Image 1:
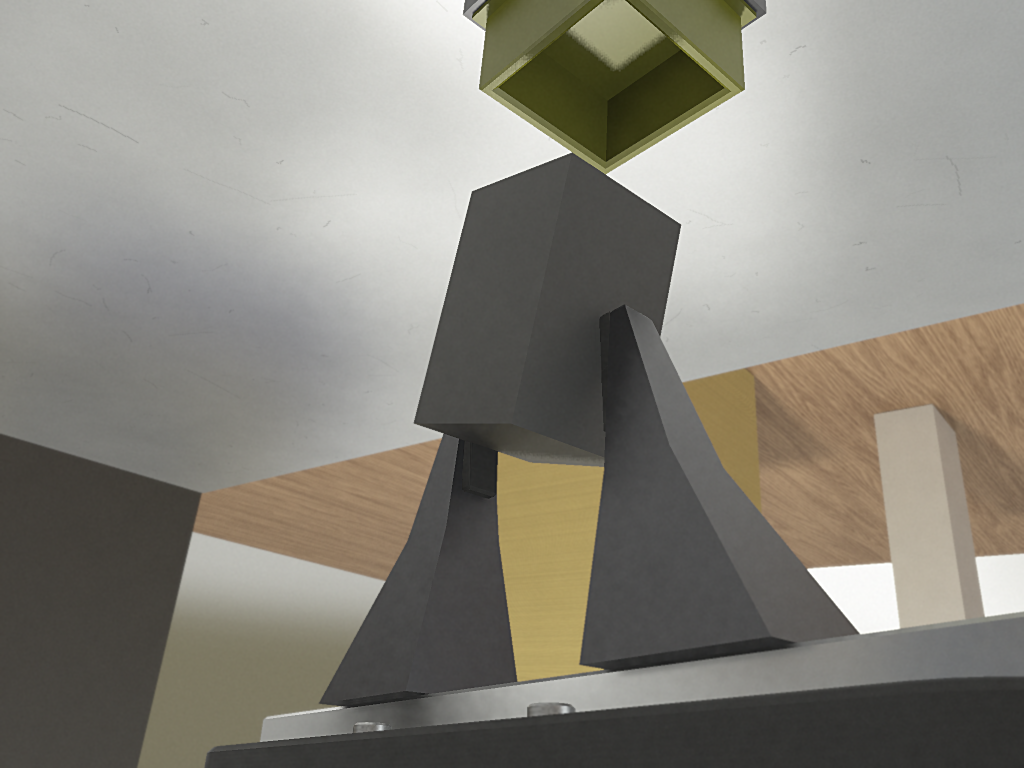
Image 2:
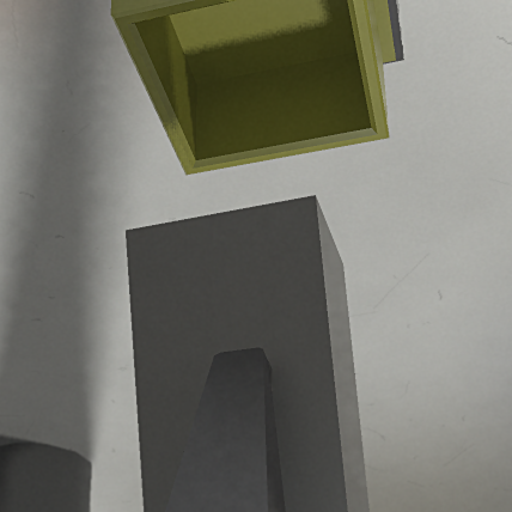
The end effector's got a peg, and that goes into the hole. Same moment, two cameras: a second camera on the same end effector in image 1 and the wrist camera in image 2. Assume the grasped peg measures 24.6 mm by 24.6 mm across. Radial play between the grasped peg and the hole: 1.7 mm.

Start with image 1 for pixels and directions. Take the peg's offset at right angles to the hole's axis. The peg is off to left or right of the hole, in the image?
Left
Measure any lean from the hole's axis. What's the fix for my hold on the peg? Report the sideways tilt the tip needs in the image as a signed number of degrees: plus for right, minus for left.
-9°
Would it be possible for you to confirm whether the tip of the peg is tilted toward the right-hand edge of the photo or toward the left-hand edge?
It is tilted toward the right-hand edge.
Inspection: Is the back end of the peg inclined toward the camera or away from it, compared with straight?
The back end is inclined 11° away from the camera.
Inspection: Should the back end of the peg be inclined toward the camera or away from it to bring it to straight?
The back end should be inclined 11° toward the camera.
